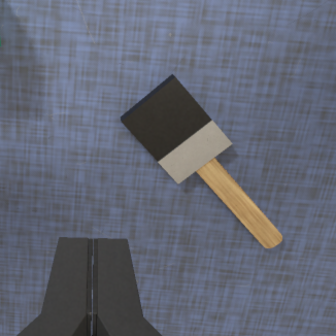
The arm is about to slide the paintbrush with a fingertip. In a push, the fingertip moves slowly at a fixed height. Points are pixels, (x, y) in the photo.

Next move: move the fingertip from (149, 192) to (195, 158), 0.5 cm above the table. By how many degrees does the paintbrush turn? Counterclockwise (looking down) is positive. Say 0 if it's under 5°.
0
